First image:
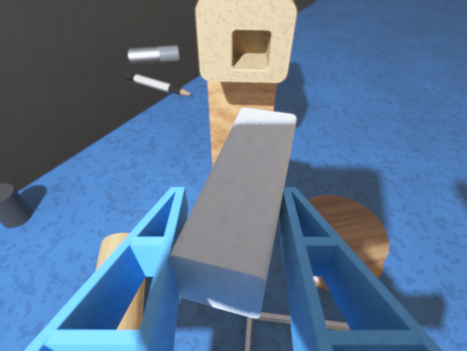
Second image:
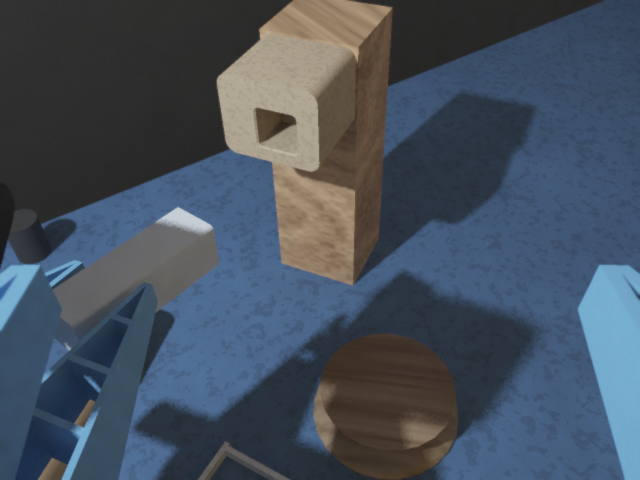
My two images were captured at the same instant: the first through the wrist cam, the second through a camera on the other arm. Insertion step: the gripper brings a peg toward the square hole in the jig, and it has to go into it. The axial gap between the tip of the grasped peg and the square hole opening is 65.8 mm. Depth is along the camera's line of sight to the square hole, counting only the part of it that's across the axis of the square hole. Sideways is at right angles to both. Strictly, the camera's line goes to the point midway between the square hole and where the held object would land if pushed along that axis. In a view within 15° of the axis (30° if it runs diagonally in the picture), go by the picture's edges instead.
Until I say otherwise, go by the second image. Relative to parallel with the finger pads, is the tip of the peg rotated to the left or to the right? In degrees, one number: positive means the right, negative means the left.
+15

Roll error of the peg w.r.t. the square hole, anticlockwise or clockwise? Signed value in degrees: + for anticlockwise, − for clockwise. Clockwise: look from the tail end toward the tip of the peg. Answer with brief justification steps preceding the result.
Across its tip, its midline runs from (180, 226) to (216, 246)
Matched to the square hole, that would run from (180, 225) to (216, 246)
So it's rolled about 1° anticlockwise
So: +1

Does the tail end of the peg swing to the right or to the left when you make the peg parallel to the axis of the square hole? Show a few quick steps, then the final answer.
Tip at (197, 236)
50 mm back along its center line: (73, 325)
If it were straight, that would be at (103, 345)
The difference has a component of 36.7 px to the left
At about 3.5 px/mm, that's 36.7 / 3.5 = 10.5 mm
Its tail end leans asin(10.5 / 50) = 12° that way, so its tip points to the right
So: right
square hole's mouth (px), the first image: (251, 51)
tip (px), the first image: (265, 135)
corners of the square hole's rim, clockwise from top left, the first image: (232, 31), (272, 31), (268, 70), (232, 69)
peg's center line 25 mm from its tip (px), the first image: (249, 187)
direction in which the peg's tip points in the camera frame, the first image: [0.26, -0.66, 0.71]
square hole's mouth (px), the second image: (276, 132)
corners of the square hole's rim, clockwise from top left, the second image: (254, 108), (295, 117), (297, 155), (258, 146)
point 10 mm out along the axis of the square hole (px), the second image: (264, 145)
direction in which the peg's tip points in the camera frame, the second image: [0.61, -0.53, 0.59]
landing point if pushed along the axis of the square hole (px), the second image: (284, 136)
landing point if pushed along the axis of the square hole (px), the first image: (258, 53)

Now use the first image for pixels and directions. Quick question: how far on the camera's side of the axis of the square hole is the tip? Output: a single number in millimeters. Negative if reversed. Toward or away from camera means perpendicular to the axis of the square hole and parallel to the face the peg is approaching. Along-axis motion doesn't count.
-1.4
